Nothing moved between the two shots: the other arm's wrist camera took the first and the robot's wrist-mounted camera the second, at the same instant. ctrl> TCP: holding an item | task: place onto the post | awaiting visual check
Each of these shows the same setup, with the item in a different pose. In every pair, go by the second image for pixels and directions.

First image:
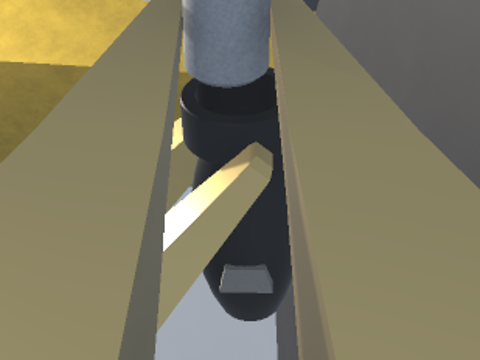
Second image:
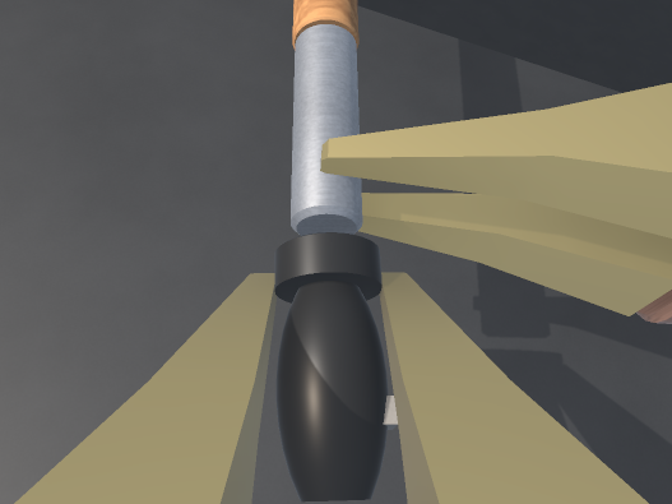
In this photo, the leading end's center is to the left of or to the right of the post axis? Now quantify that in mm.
0.1 mm right

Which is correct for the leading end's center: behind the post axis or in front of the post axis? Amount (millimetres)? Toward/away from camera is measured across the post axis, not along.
3.0 mm behind

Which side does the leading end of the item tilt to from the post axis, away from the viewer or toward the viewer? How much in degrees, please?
3 degrees toward
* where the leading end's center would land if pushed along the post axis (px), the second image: [327, 234]

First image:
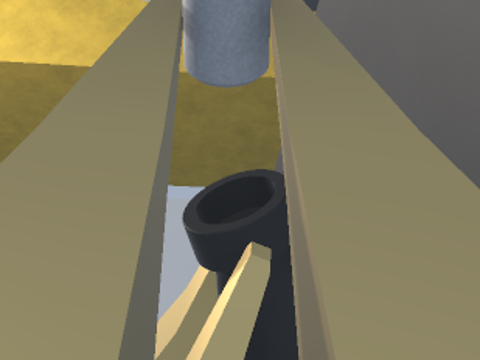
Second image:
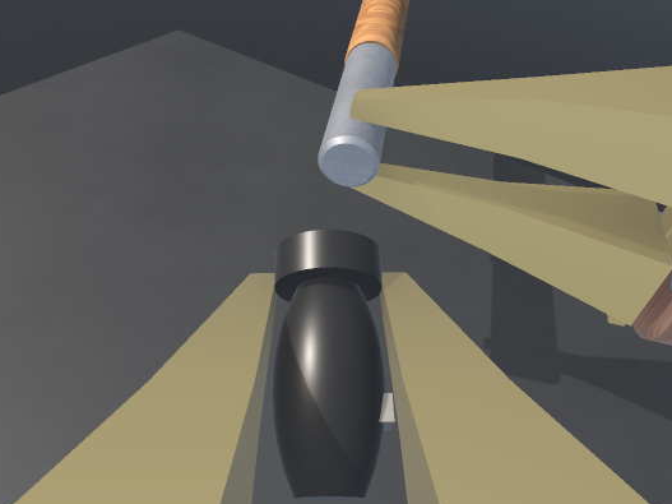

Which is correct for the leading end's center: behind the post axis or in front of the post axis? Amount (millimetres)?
2.1 mm behind

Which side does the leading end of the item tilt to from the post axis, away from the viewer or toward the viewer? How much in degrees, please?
18 degrees toward
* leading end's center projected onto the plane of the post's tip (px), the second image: [347, 171]

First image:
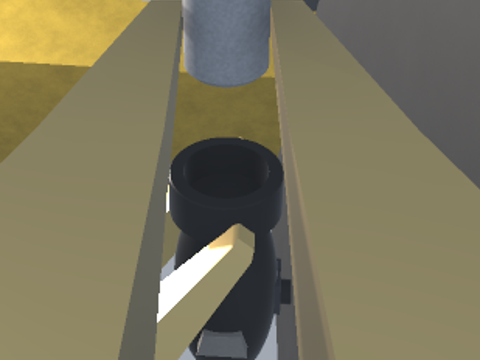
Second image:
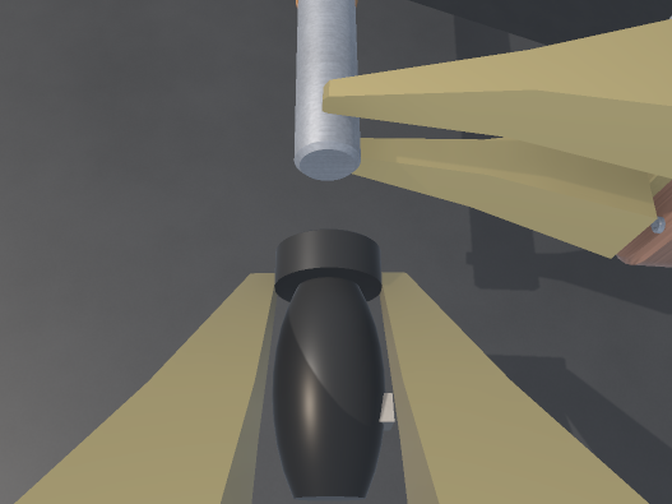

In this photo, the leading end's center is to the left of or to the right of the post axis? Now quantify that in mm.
0.0 mm

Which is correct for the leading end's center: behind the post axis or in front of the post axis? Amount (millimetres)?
0.0 mm

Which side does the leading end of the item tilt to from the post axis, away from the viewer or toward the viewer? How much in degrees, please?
0 degrees
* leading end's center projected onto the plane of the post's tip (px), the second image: [327, 165]
